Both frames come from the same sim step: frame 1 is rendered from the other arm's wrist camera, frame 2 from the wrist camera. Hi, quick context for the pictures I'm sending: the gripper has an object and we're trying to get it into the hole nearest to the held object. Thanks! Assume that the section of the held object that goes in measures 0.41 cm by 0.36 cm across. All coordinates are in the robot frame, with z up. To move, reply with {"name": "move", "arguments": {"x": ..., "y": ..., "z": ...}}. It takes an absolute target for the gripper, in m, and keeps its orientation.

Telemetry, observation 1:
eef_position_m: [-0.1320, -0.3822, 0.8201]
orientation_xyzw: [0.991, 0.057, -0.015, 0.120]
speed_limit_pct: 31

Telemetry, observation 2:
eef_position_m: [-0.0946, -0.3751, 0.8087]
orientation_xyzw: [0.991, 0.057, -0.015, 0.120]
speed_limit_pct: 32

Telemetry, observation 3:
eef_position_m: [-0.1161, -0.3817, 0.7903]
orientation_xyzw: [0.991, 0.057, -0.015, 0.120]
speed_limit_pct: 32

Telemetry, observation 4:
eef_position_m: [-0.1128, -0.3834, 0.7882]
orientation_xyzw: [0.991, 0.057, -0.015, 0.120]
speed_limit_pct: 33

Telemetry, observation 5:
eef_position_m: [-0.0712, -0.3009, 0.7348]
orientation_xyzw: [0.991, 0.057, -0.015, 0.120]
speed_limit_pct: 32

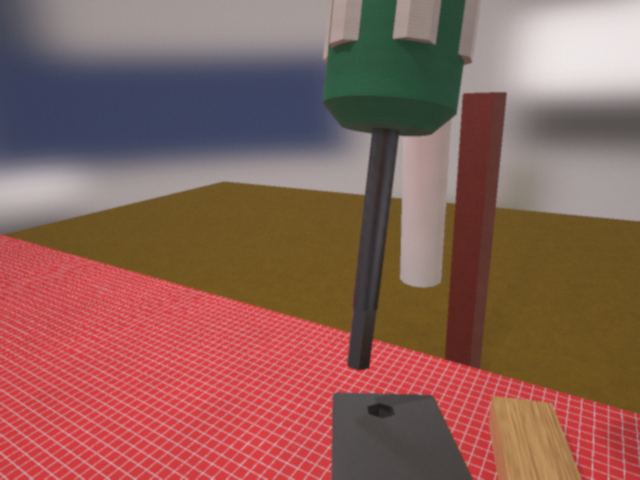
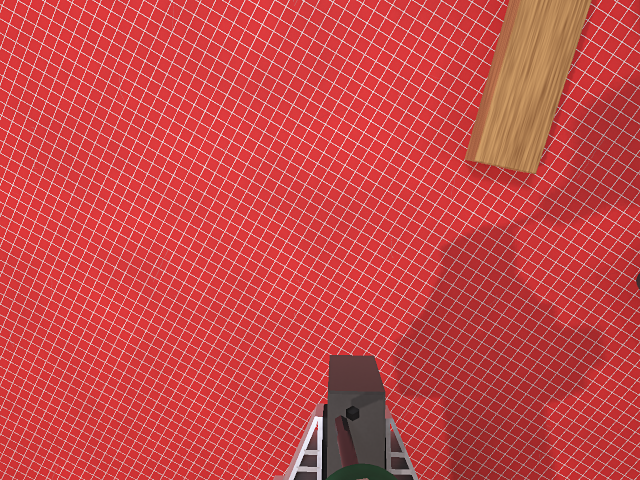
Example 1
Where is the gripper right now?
[-0.0712, -0.3009, 0.7348]
